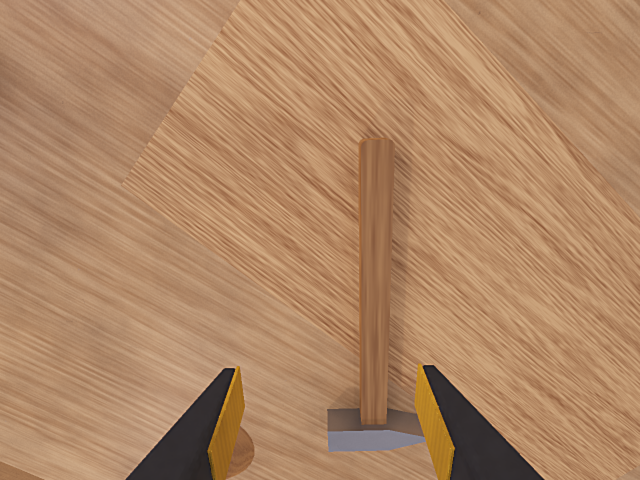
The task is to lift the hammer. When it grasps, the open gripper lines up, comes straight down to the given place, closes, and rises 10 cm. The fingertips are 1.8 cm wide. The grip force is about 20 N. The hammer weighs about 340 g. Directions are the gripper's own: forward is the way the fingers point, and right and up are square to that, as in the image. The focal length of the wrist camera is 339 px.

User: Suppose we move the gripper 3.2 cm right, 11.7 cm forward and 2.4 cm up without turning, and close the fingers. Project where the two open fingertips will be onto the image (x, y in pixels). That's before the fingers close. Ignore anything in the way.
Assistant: (328, 221) and (421, 218)

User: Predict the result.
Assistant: The fingers miss it, and close on air.

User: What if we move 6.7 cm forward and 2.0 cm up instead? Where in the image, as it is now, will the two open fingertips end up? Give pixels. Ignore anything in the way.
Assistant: (267, 257) and (384, 255)

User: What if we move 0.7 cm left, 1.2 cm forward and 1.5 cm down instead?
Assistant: (235, 394) and (386, 392)

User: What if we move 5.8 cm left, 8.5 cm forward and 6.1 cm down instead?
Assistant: (191, 364) and (284, 362)

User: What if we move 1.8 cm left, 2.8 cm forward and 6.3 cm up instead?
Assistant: (191, 192) and (357, 188)

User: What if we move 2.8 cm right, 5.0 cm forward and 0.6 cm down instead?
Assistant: (324, 319) and (446, 317)

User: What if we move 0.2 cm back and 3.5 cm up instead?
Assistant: (229, 301) and (425, 298)

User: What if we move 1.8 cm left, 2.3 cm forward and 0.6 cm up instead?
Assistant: (209, 333) and (357, 330)

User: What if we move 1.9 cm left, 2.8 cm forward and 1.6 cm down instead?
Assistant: (217, 369) and (353, 367)
